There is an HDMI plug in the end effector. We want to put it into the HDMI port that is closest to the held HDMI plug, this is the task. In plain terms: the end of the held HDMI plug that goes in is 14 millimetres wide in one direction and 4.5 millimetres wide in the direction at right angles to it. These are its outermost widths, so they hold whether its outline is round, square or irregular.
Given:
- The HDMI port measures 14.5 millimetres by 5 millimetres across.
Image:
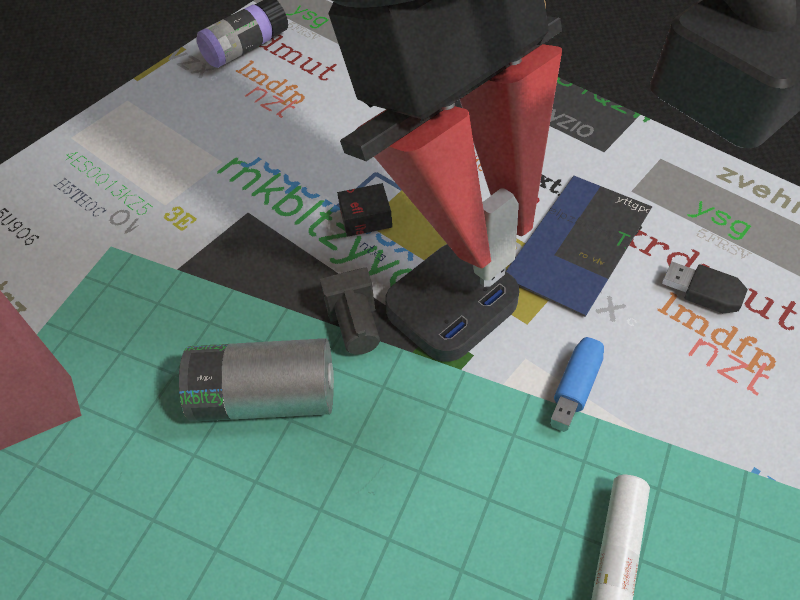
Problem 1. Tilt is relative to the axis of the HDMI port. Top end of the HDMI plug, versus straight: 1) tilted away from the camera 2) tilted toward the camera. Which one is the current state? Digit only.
1
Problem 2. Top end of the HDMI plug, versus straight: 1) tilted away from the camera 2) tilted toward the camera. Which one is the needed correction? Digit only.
2
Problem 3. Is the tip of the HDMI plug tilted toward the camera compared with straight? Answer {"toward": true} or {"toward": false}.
{"toward": true}
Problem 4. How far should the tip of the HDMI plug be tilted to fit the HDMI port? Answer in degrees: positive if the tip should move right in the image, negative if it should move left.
-2.2°
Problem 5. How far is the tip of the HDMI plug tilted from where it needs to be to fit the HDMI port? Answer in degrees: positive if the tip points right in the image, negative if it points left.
+2.2°
